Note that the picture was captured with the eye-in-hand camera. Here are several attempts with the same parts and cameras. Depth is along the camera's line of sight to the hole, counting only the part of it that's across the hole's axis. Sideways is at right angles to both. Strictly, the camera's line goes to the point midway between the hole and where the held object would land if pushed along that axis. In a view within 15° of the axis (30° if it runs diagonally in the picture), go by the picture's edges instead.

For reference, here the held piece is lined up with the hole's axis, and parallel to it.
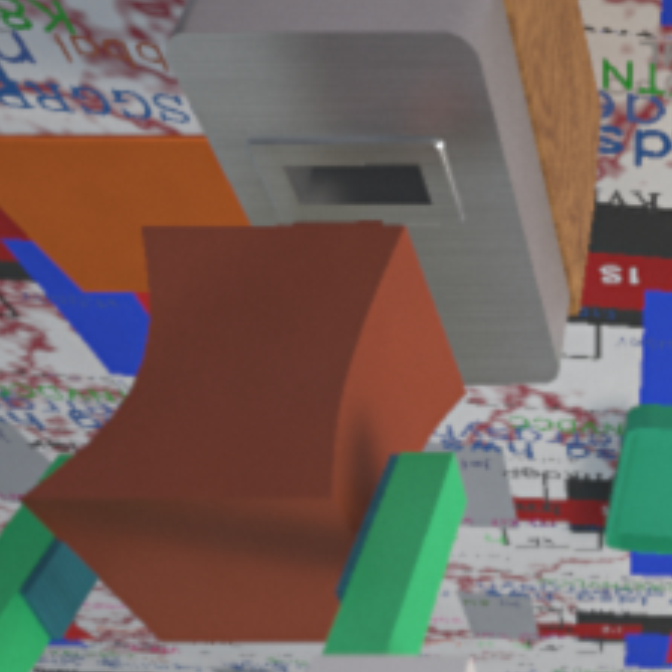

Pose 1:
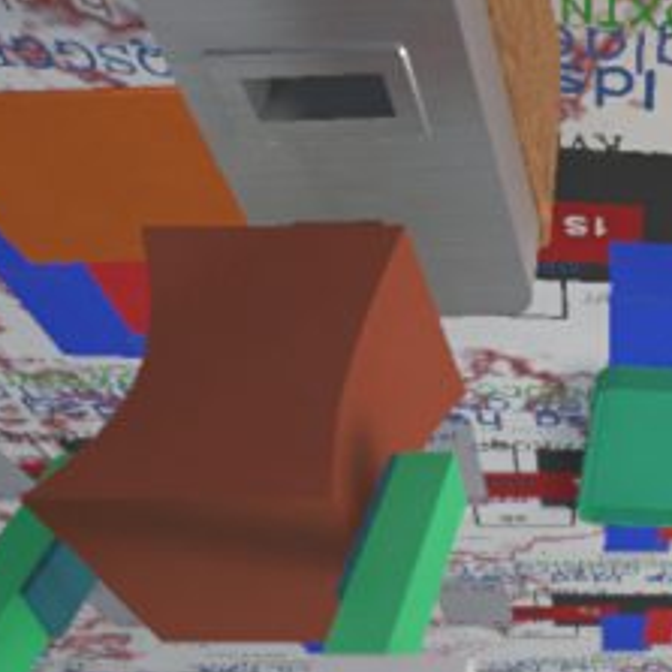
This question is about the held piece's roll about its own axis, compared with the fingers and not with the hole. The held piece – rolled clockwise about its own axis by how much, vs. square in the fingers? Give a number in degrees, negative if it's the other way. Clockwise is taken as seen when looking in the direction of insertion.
0

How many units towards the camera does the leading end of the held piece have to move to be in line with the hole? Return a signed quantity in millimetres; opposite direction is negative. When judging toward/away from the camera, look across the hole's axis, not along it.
8
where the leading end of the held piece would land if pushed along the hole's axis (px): [361, 154]
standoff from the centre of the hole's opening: 20 mm

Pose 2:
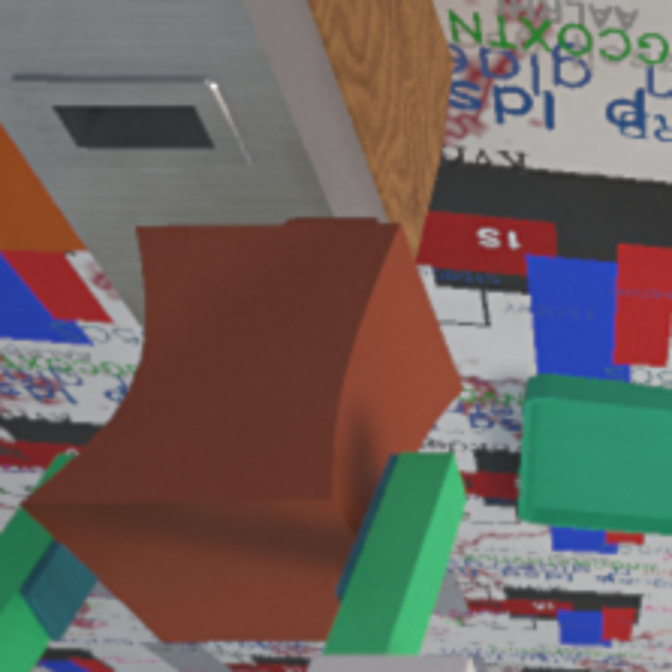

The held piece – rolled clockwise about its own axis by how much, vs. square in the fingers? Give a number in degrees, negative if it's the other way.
0
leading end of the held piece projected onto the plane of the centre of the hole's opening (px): [354, 174]
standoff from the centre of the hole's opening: 13 mm

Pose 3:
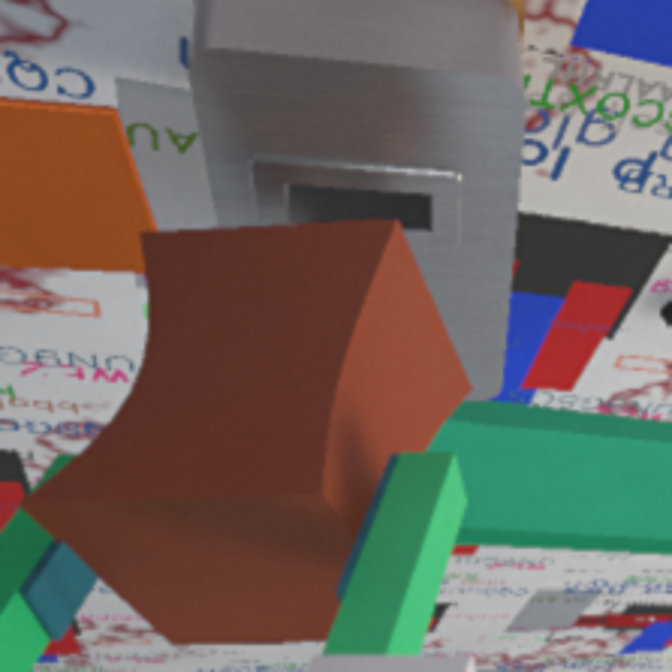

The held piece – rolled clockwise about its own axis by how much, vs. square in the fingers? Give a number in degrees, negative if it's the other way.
-3

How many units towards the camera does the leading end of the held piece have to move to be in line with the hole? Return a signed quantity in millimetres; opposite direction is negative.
1
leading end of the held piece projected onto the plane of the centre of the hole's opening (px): [345, 210]
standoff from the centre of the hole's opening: 5 mm

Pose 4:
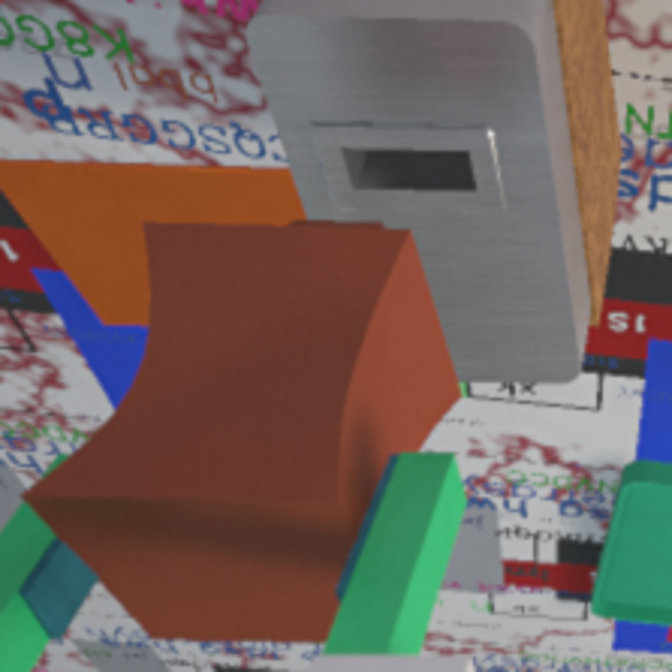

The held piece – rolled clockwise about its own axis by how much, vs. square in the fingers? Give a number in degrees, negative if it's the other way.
2

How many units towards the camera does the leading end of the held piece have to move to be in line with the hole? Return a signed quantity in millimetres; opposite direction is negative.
-2

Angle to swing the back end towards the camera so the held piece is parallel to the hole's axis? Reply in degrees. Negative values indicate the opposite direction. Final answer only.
6
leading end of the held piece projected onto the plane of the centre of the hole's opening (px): [379, 144]
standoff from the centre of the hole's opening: 27 mm
